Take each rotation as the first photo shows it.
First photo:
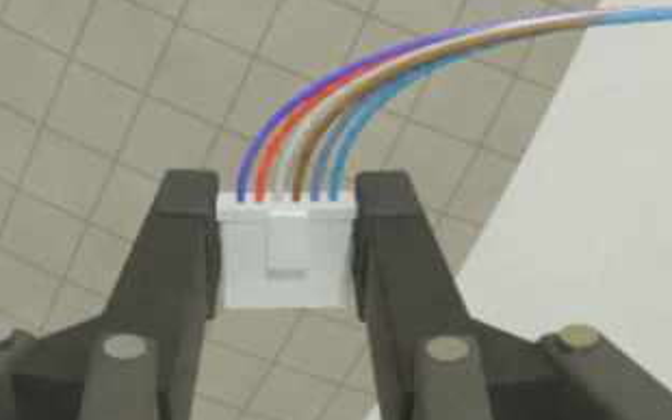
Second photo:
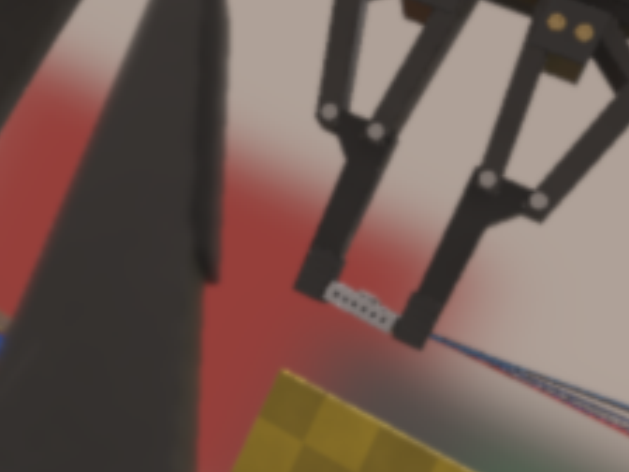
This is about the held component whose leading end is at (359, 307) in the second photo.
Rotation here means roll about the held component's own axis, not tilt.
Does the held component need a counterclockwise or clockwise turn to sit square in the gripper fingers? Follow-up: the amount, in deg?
3° clockwise
